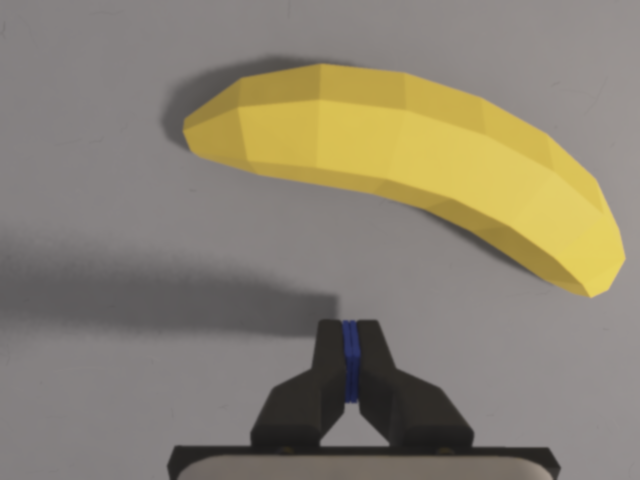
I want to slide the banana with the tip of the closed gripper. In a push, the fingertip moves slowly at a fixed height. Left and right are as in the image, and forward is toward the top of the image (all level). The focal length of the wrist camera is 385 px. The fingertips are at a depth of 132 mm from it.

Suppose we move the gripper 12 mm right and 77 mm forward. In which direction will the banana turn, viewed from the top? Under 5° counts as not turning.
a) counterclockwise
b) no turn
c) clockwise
c

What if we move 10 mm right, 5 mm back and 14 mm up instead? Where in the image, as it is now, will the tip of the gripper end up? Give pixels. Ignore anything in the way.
(382, 386)

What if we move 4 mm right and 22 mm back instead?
(357, 391)
